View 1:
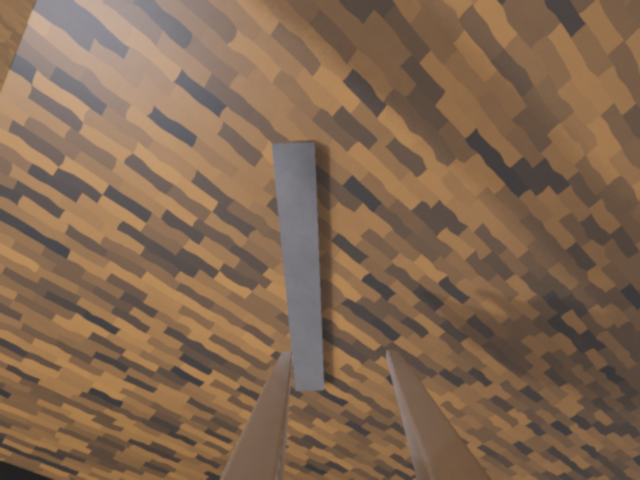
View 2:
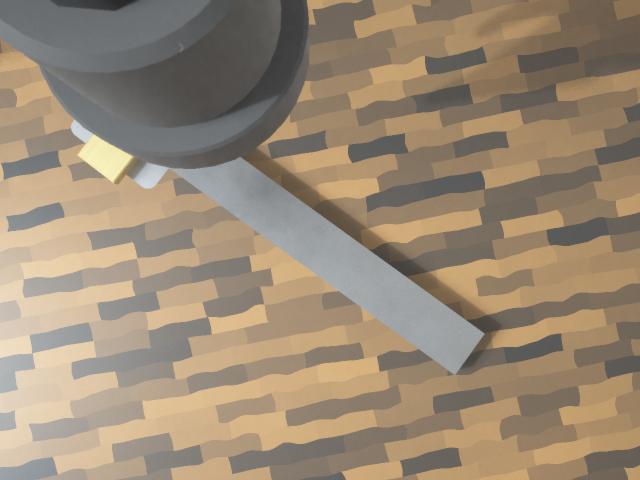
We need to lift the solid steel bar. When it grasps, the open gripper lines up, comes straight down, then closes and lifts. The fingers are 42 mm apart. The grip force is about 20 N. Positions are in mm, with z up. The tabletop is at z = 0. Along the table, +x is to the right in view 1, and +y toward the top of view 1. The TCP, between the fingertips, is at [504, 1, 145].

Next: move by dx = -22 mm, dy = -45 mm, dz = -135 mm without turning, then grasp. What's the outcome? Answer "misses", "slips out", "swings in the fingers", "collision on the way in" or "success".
success

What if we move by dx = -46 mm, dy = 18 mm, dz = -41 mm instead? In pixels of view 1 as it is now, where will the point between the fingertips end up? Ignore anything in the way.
[250, 274]

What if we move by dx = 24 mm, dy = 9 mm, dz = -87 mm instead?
[364, 248]
